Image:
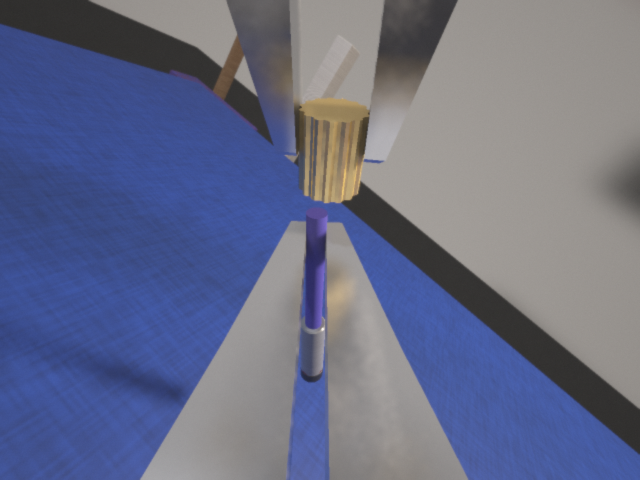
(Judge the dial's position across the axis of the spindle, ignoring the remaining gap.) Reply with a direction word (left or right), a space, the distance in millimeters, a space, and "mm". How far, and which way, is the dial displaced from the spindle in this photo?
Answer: right 3 mm
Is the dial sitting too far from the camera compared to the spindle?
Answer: No
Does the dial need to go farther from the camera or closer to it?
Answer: Farther from the camera, by 3 mm.
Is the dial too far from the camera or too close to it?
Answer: Too close to the camera, by 3 mm.
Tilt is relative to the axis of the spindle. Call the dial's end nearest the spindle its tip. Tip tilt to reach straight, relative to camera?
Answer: 4° toward the camera.
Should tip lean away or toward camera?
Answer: toward
